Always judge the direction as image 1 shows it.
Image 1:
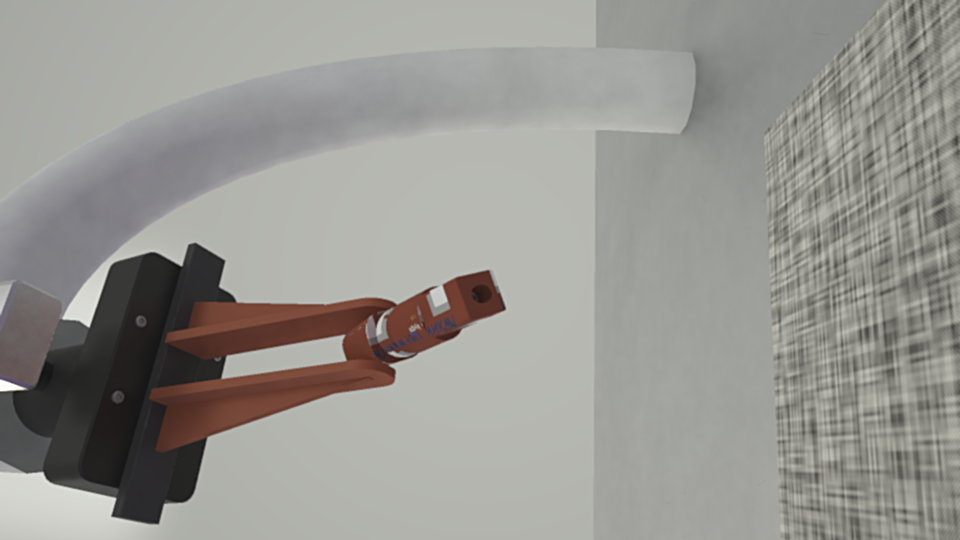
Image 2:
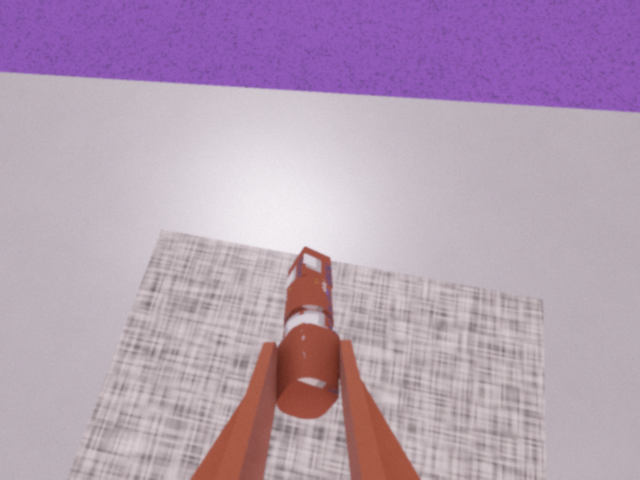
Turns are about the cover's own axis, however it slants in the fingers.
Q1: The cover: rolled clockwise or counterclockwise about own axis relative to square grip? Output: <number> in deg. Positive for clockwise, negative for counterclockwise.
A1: -30
